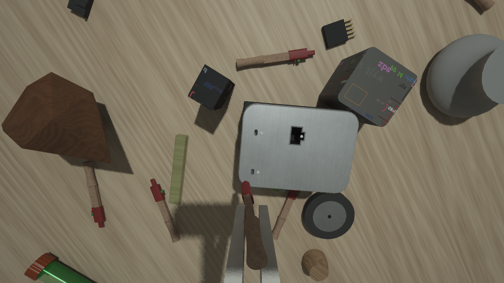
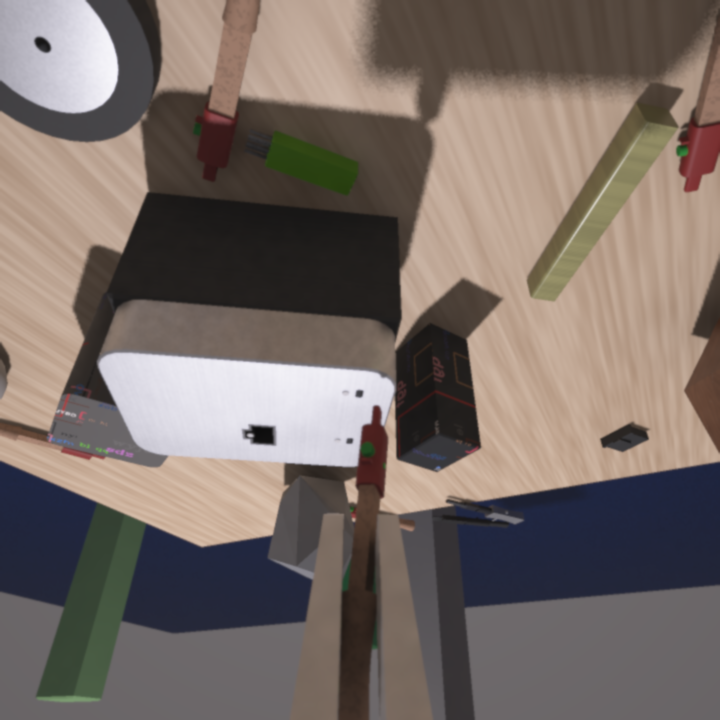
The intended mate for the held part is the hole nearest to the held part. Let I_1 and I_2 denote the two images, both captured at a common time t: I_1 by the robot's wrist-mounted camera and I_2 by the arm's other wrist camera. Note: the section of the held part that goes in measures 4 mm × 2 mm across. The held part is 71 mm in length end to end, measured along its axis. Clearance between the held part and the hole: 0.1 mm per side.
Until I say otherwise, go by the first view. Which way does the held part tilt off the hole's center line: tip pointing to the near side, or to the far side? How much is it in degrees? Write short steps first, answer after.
If it were straight, the held part would be seen about 21° from end-on
It's seen about 24° from end-on
Its back end leans 24 - 21 = 3° to the far side, so its tip points to the near side
Final answer: Near side, 3°
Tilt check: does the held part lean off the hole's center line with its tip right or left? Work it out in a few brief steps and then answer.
Tip at (245, 183)
50 mm back along its center line: (252, 227)
If it were straight, that would be at (243, 223)
The difference has a component of 9.0 px right
At about 2.16 px/mm, that's 9.0 / 2.16 = 4.2 mm
Its back end leans asin(4.2 / 50) = 5° that way, so its tip points left
Final answer: Left
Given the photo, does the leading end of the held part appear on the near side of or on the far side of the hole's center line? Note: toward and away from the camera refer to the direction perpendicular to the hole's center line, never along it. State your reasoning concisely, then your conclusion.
The first view: tip at (245, 183), hole at (252, 171)
The second view: tip at (377, 409), hole at (359, 393)
Let g be the gap along the axis, d the offset away from the first view's camera, and s the offset to the right in the first view
s ≈ -4.6 mm
In the first view it looks 7.7 mm out along the axis: 0.32 g + 0.95 d + 0.04 s = 7.7
In the second view it looks 4.0 mm out along the axis: 0.84 g - 0.54 d - 0.02 s = 4.0
Solving: g = 8.2 mm, d = 5.5 mm
Final answer: Far side
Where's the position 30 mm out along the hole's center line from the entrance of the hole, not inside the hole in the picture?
(252, 188)
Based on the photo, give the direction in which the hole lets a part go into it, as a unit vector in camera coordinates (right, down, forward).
[-0.01, -0.19, 0.98]
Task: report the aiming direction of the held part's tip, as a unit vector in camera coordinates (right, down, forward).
[-0.09, -0.22, 0.97]
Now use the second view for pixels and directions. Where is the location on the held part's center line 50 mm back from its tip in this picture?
(358, 612)
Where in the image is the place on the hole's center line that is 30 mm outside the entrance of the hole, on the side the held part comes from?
(357, 495)
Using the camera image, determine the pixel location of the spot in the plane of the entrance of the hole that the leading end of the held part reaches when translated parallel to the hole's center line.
(377, 383)
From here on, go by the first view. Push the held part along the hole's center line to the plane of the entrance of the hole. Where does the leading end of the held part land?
(245, 179)
